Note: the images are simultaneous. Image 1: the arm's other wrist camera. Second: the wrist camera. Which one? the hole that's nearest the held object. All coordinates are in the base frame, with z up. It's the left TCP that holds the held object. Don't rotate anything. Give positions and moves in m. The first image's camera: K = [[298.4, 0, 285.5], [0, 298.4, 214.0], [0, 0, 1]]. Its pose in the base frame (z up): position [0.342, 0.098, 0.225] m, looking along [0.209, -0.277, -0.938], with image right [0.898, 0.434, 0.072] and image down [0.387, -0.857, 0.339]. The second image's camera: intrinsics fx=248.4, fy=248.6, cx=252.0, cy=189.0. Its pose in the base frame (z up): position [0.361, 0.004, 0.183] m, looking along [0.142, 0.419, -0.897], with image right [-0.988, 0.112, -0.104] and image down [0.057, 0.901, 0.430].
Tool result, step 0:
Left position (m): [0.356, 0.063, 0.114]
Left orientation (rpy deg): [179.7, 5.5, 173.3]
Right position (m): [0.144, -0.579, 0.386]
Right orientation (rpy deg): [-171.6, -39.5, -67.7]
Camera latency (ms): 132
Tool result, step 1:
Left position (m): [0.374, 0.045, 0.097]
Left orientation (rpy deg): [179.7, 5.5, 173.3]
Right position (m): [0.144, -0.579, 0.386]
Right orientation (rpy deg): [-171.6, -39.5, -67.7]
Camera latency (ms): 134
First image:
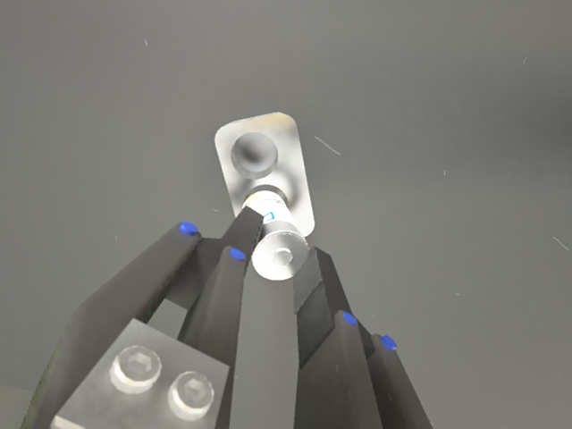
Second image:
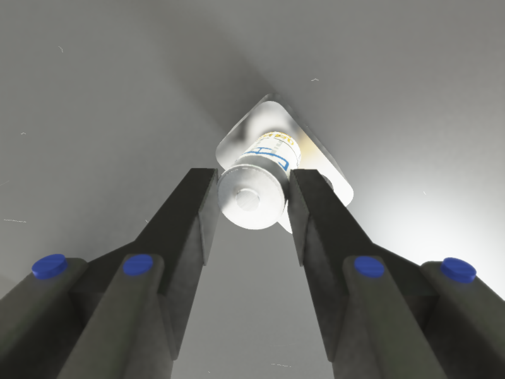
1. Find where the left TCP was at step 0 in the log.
[0.356, 0.063, 0.114]

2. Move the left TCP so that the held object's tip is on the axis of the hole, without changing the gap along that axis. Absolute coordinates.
[0.375, 0.047, 0.097]

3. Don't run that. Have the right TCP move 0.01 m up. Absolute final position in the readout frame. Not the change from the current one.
[0.144, -0.579, 0.396]
